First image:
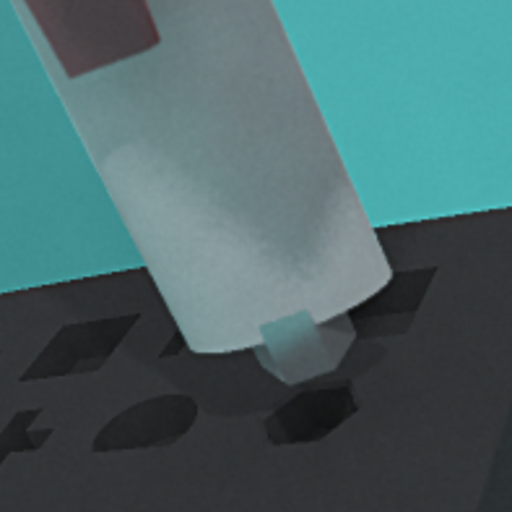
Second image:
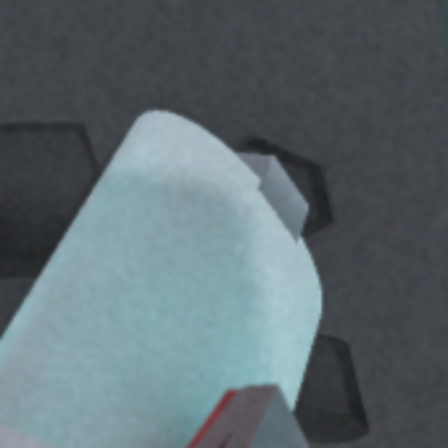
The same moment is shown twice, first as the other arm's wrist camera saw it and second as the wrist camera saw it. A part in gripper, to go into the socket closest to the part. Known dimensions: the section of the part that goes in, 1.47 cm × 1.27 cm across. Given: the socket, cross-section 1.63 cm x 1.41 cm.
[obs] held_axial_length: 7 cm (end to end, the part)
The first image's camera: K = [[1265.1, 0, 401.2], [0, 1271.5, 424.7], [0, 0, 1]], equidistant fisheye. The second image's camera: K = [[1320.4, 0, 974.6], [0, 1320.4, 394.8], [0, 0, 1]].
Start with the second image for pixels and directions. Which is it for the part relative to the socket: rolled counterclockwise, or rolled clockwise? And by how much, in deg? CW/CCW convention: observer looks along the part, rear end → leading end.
20° counterclockwise
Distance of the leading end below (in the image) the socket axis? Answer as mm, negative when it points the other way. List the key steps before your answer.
Leading end at [243, 198], socket at [269, 198]
Gap along the axis ≈ 10.8 mm
Pushed straight in, it lands at [269, 164]
Its miss has a component of 34.8 px up in the image
Scale that way ≈ 7.42 px/mm
Offset = 34.8 / 7.42 = 4.7 mm
=> -4.7
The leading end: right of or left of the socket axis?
Right
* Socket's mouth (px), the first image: [308, 411]
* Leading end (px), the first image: [310, 353]
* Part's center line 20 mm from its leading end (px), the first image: [256, 242]
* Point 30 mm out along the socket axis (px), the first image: [238, 239]
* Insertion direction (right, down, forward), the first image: [0.29, 0.80, 0.53]
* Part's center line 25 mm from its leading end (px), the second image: [203, 294]
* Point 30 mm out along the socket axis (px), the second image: [191, 308]
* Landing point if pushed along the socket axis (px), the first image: [334, 413]
